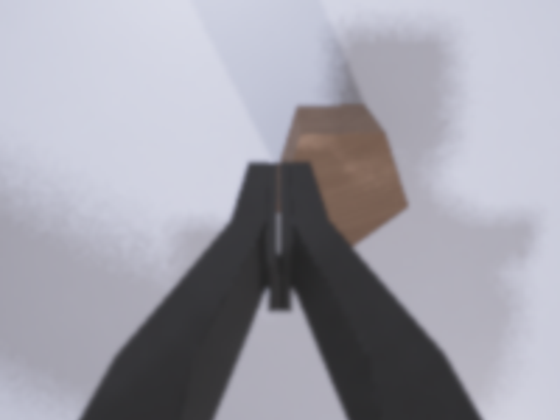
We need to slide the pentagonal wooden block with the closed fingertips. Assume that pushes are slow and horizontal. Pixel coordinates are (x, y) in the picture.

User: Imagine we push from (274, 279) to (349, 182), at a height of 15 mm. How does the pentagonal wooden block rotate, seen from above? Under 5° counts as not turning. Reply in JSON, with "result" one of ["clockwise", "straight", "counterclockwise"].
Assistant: {"result": "counterclockwise"}
